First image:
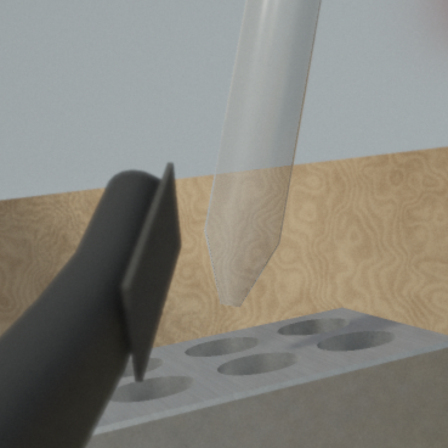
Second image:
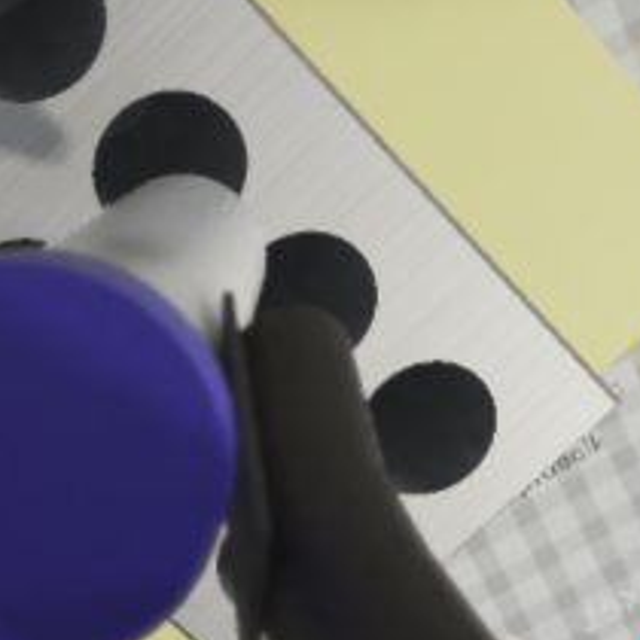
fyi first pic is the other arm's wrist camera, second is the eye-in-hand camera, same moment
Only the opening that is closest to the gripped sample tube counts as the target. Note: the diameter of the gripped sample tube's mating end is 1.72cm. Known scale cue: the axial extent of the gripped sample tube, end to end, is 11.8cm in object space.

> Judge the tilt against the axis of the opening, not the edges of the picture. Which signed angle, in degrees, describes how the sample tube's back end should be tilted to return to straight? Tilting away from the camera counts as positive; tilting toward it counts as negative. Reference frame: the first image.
-11°
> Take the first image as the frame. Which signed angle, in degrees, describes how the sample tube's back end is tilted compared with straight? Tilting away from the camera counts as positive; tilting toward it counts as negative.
+11°
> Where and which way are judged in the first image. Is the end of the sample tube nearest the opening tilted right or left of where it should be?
left
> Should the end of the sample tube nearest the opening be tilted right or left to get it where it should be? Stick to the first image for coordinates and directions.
right
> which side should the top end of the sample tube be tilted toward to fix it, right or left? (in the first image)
left
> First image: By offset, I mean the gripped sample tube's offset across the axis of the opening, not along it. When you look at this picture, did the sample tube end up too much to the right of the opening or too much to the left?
left
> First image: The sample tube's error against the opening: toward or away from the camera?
Away
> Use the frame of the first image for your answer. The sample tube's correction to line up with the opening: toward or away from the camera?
Toward
